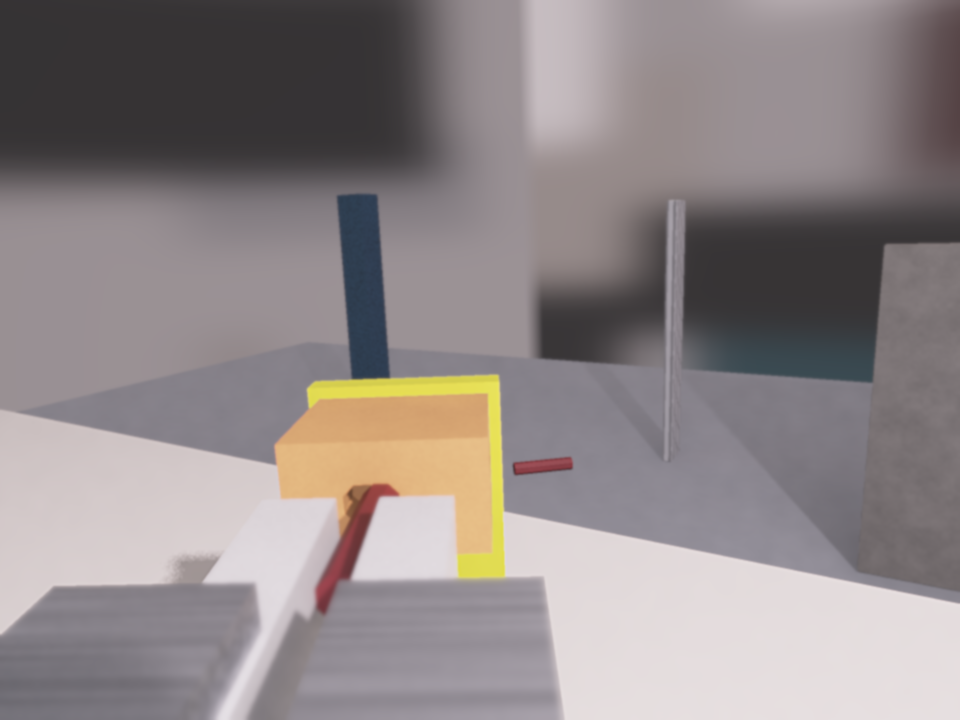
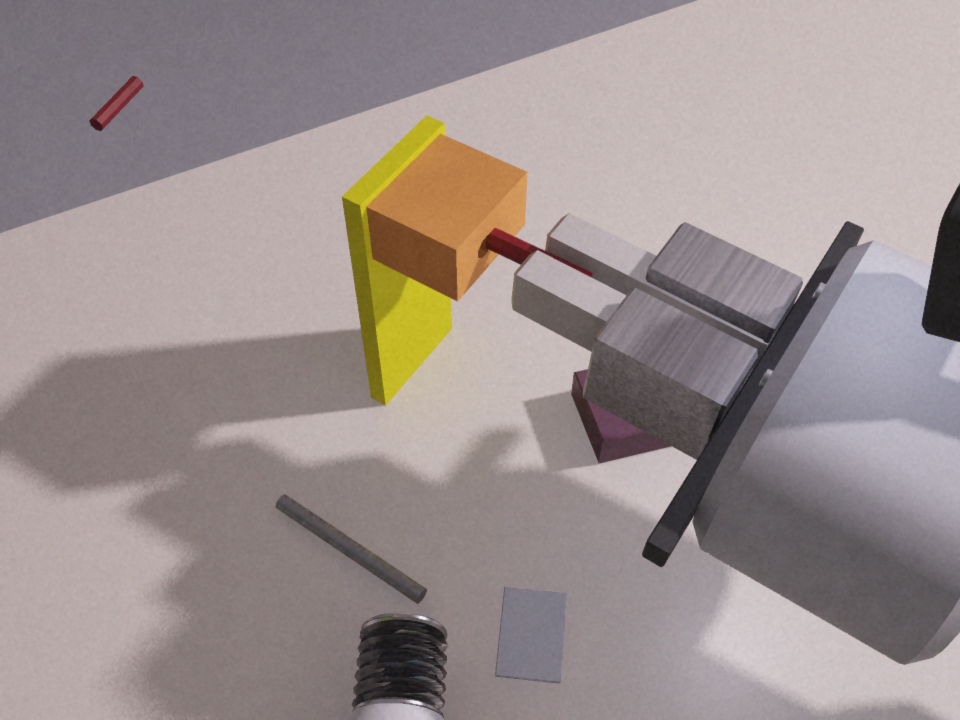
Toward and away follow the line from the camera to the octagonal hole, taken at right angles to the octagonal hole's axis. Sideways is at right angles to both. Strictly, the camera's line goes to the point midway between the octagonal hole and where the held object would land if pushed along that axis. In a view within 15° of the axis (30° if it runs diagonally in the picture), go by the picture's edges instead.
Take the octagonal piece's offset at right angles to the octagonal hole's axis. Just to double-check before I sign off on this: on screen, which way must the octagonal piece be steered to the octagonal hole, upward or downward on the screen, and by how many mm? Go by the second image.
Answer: Downward, 3.1 mm
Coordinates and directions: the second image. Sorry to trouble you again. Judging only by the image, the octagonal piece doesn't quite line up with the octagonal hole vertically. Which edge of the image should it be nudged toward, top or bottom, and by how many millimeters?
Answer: Bottom, 3.1 mm
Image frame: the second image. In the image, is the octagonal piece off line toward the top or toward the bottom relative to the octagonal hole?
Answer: Toward the top
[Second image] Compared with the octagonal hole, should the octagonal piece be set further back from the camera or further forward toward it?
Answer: Further forward
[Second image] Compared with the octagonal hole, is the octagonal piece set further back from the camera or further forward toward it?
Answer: Further back
